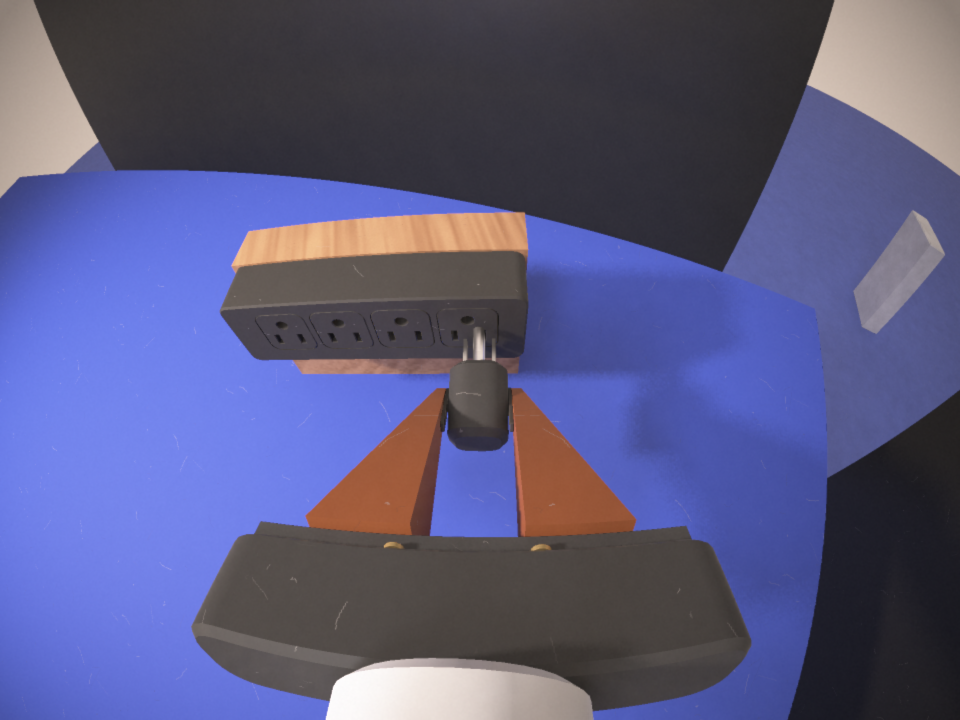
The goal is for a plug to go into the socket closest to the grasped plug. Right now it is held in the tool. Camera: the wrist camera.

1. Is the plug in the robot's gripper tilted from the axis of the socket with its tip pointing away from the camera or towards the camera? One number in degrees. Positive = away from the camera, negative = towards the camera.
-5
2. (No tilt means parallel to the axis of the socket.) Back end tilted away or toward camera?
away
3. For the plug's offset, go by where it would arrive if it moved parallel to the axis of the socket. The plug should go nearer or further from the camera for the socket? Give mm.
Nearer, 2 mm.
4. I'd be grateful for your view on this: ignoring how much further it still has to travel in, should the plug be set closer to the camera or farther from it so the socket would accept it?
closer
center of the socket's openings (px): (468, 328)
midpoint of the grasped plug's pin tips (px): (479, 335)
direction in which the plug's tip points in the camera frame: [0.01, -0.89, 0.45]
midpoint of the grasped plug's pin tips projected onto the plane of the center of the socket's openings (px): (479, 332)
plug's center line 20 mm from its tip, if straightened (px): (478, 374)
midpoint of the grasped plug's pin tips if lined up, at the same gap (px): (468, 332)
